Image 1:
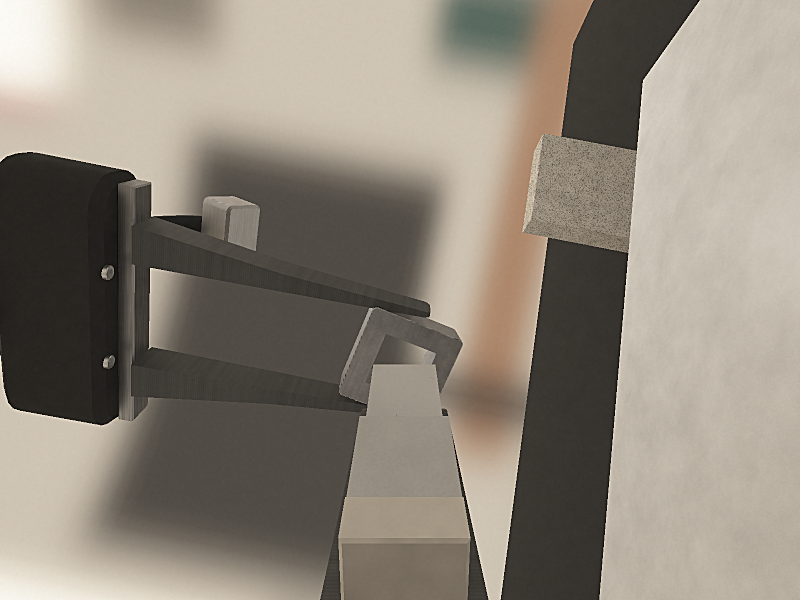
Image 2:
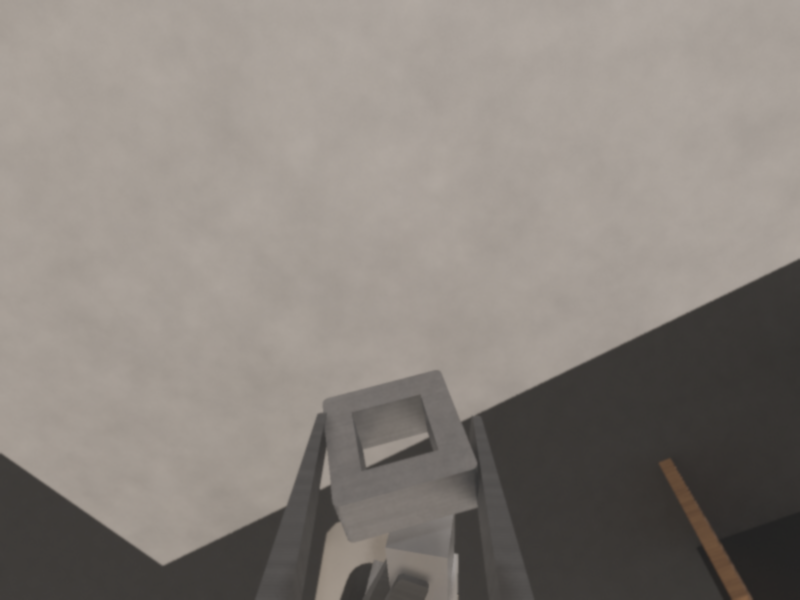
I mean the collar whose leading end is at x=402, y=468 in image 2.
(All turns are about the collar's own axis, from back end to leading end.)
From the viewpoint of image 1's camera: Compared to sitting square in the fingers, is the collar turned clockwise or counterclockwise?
clockwise

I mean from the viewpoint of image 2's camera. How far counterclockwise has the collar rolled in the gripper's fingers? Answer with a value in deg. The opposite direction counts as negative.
12

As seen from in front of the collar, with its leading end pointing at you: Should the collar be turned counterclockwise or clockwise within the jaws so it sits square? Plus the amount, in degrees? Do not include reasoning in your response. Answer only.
counterclockwise, 12°
